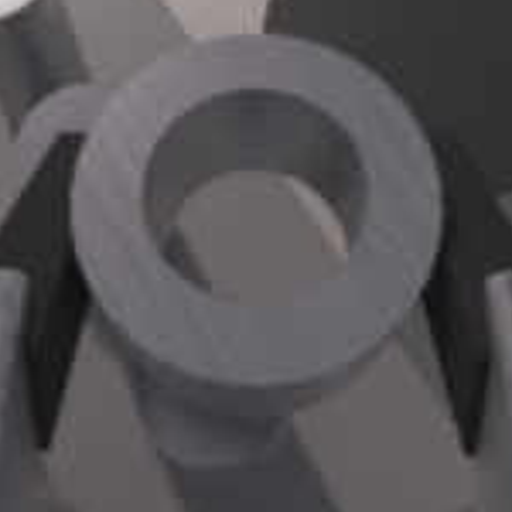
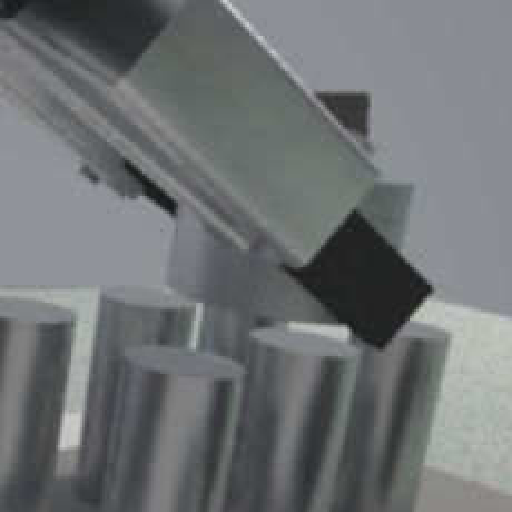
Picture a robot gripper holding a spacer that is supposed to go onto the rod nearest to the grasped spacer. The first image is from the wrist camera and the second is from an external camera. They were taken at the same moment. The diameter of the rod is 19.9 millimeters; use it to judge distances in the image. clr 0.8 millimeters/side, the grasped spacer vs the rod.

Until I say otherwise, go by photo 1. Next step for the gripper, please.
Shift the spacer 5 mm left and 11 mm down in the image. Then slide it straight on.
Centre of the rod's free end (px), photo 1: (212, 376)
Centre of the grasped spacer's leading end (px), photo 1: (255, 255)
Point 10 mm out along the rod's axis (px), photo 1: (208, 361)
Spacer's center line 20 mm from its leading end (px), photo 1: (255, 192)
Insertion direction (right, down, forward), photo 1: [0.02, 0.52, 0.85]
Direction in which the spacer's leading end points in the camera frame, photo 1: [0.02, 0.52, 0.85]
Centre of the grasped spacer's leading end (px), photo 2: (275, 299)
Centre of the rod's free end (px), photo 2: (184, 361)
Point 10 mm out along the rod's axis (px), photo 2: (194, 301)
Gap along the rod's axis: 12 mm
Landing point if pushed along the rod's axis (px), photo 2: (261, 374)
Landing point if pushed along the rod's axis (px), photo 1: (255, 284)
